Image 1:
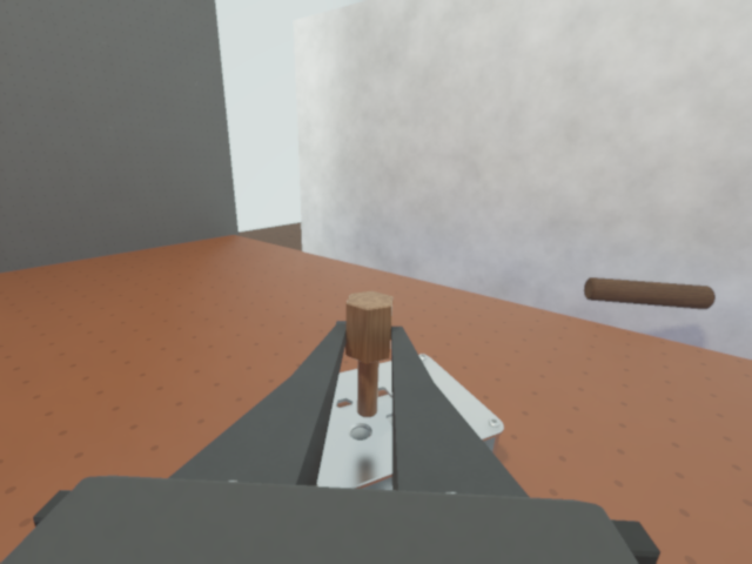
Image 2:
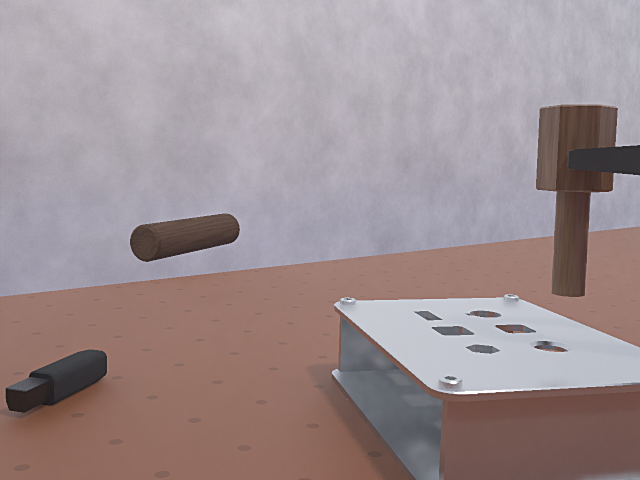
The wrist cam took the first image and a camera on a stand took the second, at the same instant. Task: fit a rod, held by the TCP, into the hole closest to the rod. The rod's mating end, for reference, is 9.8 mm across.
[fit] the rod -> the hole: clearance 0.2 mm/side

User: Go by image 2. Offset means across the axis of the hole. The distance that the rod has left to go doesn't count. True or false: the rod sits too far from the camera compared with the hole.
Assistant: True
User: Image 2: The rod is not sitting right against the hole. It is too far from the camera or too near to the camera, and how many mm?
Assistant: Too far from the camera, by 3.6 mm.
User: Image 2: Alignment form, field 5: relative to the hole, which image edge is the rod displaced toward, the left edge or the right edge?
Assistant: Right edge
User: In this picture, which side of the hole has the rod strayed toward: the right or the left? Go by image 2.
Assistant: It has strayed toward the right.
